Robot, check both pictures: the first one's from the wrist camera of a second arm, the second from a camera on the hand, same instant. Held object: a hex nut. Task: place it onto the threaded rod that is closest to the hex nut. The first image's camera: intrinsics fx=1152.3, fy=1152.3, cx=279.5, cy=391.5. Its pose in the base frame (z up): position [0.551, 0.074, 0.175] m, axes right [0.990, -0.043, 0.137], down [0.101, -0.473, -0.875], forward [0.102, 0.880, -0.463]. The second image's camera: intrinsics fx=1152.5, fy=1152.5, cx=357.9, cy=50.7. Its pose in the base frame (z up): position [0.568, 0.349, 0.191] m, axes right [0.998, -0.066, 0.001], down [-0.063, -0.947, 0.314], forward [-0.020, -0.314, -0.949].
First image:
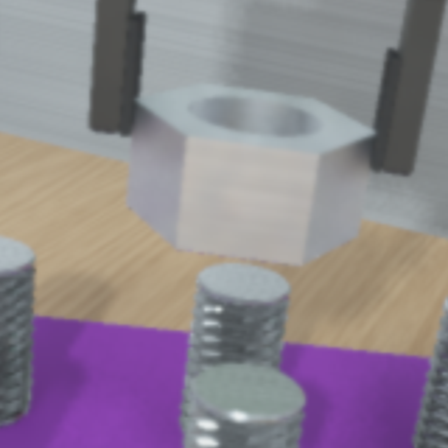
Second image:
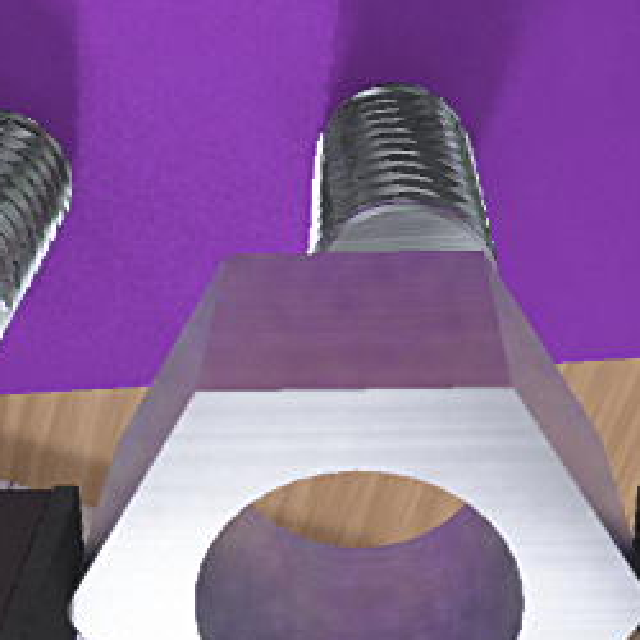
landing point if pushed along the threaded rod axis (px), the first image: (222, 375)
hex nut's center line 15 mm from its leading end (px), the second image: (358, 556)
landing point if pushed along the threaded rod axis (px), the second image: (358, 261)
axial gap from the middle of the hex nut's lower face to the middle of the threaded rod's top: 33.1 mm
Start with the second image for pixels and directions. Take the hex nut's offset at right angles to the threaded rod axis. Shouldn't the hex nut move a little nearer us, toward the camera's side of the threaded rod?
No
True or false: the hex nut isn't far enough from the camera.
True
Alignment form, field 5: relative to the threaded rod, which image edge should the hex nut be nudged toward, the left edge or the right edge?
Right edge
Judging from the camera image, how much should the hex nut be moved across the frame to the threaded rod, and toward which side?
5.4 mm toward the right
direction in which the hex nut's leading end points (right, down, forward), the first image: [-0.14, 0.88, 0.46]
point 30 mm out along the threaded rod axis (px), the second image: (416, 452)
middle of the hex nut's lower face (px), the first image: (242, 221)
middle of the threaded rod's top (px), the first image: (248, 388)
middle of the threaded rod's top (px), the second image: (404, 292)
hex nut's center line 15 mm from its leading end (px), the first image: (252, 144)
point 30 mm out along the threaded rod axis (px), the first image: (268, 249)
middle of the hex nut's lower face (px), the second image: (358, 437)
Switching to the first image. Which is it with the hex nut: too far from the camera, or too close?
Too far from the camera, 4.1 mm.
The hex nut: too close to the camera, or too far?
Too far
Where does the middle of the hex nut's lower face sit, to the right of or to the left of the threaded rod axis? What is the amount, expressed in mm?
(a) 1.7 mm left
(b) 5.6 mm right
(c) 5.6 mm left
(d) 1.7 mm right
c
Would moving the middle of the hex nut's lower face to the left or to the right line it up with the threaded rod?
right
